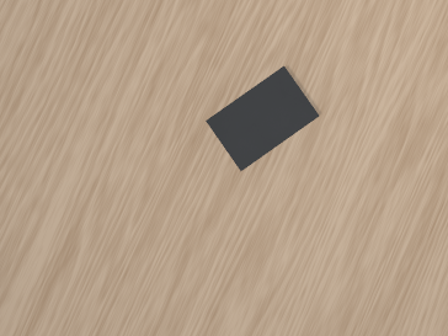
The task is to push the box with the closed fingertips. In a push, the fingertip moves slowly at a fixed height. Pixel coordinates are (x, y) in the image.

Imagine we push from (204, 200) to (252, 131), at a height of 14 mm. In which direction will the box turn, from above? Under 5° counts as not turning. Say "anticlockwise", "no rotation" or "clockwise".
no rotation
